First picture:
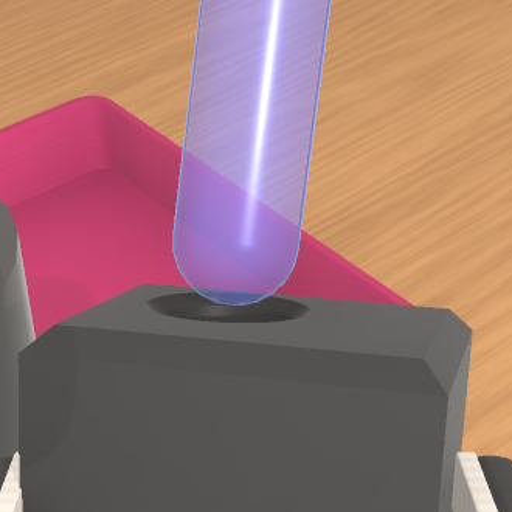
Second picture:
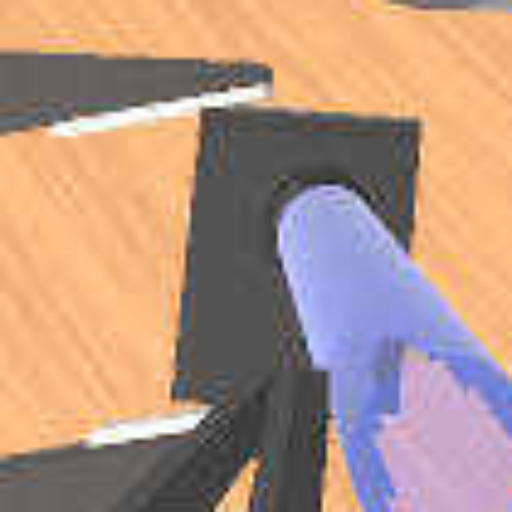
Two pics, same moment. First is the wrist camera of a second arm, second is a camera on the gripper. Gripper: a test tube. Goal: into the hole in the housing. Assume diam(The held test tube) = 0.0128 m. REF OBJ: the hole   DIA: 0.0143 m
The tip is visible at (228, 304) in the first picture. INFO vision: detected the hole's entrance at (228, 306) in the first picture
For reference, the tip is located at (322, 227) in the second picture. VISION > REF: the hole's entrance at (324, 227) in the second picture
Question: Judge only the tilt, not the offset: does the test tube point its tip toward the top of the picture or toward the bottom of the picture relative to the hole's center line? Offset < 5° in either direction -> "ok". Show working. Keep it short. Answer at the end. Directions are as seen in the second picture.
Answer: Tip at (322, 227)
50 mm back along its center line: (363, 302)
If it were straight, that would be at (292, 272)
The difference has a component of 31.3 px toward the bottom of the picture
At about 10.29 px/mm, that's 31.3 / 10.29 = 3.0 mm
Its rear end leans asin(3.0 / 50) = 3° that way, so its tip points toward the top of the picture
Final answer: ok
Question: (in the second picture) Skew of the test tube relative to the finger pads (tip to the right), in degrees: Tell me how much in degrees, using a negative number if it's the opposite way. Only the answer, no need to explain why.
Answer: -8
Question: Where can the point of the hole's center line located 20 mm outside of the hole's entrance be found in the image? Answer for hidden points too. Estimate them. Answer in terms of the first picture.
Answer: (235, 104)
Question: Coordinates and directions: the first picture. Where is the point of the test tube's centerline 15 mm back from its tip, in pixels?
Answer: (246, 154)
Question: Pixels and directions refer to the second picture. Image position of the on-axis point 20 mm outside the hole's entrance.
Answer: (314, 242)
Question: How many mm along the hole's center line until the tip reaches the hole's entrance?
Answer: 0.3 mm
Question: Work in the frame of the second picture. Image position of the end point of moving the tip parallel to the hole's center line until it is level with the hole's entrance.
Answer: (322, 227)
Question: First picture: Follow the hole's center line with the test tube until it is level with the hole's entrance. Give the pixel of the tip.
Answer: (227, 307)
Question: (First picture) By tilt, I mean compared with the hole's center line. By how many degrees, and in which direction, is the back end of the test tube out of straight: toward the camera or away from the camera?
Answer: 7°, away from the camera
